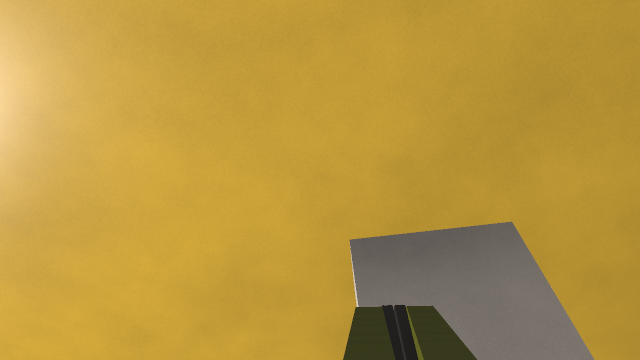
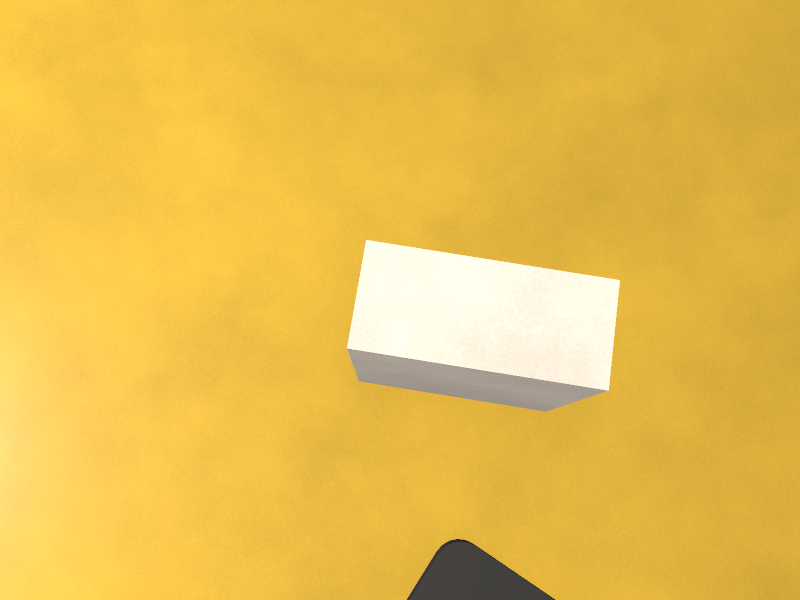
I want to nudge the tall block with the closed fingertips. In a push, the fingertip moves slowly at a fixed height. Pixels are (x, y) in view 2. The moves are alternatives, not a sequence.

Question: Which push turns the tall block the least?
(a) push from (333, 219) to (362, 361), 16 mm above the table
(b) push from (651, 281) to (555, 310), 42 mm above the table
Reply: (b)
